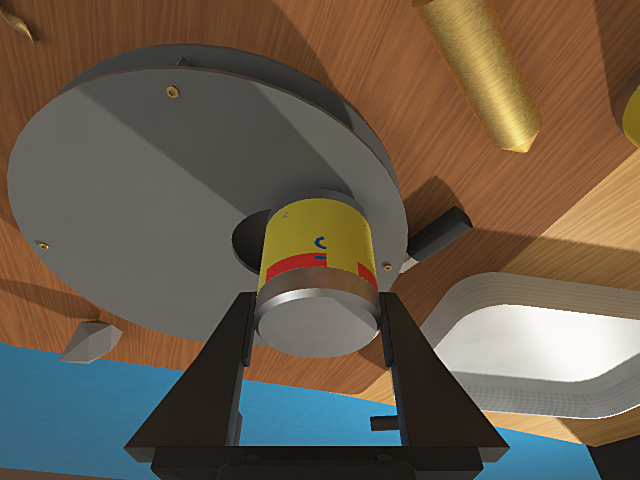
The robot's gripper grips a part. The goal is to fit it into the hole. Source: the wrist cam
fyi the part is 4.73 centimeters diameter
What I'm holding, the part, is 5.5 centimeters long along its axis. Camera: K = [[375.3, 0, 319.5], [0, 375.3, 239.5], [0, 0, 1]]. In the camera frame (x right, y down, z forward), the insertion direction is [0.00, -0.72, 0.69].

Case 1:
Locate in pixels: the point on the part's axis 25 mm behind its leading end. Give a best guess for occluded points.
(317, 267)
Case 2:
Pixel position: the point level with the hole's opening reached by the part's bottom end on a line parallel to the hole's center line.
(318, 221)
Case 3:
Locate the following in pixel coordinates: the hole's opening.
(285, 248)
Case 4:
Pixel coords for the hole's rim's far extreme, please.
(285, 281)
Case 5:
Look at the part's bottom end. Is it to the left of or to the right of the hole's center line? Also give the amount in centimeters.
1.5 cm right
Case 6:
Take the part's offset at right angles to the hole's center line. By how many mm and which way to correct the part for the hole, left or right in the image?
15 mm left
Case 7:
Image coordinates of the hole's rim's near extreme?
(285, 208)
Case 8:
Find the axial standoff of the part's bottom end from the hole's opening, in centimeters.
0.3
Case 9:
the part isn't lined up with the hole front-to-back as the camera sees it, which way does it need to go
back, away from the camera
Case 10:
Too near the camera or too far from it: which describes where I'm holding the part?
Too near the camera.
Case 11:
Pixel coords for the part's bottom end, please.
(318, 225)
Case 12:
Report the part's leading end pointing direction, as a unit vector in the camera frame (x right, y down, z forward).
[0.00, -0.72, 0.69]
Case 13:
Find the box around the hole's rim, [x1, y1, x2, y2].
[230, 208, 338, 281]
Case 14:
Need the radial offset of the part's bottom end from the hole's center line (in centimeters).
2.5
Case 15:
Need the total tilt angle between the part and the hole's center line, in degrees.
0.0
